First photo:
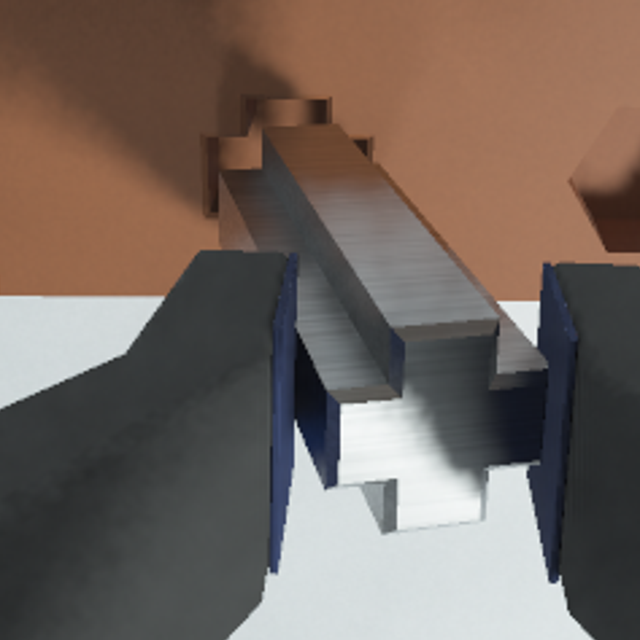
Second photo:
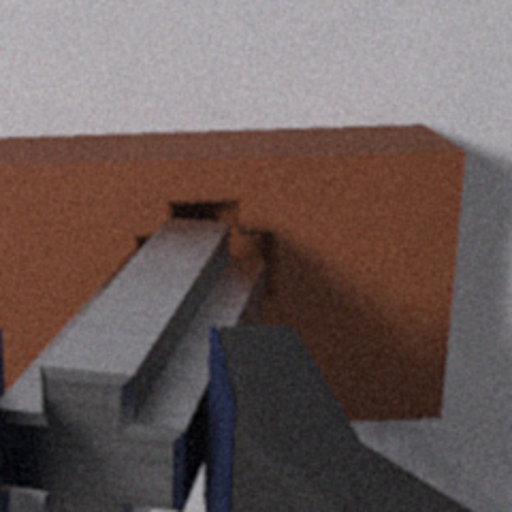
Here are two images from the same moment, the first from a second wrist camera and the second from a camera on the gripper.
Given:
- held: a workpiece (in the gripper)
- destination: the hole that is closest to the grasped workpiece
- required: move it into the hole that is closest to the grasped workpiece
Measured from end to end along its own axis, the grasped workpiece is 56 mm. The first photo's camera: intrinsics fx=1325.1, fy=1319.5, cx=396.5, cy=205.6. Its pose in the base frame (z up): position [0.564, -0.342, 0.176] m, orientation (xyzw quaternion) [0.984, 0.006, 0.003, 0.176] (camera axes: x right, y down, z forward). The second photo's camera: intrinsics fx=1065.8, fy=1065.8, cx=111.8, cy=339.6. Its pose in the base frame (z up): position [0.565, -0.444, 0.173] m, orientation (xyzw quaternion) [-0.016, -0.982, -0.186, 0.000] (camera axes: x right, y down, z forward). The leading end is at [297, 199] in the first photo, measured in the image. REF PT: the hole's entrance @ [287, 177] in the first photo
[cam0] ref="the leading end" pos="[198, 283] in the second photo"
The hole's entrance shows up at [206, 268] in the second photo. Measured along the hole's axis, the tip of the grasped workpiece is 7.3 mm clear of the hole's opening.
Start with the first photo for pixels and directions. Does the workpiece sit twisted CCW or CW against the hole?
It sits twisted 2° CW.
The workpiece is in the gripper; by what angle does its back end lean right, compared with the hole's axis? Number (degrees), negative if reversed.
15
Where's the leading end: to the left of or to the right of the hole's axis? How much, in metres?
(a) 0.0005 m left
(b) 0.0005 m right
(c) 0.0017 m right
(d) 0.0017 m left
c
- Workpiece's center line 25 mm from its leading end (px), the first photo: [349, 282]
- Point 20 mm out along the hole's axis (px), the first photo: [273, 237]
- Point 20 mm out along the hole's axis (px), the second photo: [219, 314]
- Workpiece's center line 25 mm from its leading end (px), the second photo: [158, 346]
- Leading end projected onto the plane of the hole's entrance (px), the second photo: [194, 267]
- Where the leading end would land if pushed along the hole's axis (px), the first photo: [301, 179]
